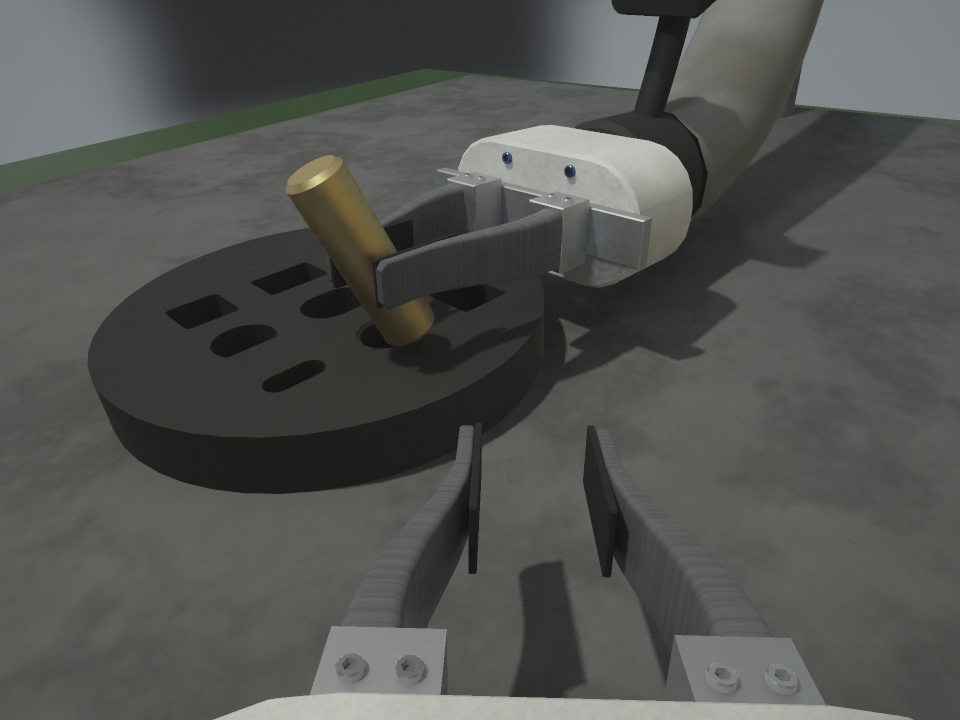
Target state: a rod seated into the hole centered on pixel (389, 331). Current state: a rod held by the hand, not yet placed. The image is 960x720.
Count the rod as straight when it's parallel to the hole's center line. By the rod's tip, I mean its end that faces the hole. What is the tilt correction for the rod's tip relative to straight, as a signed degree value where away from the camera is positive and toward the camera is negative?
-3.4°
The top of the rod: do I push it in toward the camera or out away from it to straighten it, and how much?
Out away from the camera, 3.4 degrees
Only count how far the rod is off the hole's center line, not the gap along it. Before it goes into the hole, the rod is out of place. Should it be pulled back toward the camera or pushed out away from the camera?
Pushed out
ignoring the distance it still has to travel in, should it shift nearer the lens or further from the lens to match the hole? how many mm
further from the lens, 16.1 mm
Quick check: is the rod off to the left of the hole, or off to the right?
It's off to the right.
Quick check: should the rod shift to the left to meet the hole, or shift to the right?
It should shift to the left.
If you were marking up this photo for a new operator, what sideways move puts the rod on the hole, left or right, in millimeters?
Left, 8.8 mm
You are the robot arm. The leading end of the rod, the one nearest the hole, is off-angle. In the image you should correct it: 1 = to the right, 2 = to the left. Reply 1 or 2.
2
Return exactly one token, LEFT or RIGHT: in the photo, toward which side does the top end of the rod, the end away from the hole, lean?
LEFT
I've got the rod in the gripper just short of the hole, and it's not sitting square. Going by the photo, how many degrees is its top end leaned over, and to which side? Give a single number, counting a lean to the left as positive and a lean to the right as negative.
21.6°
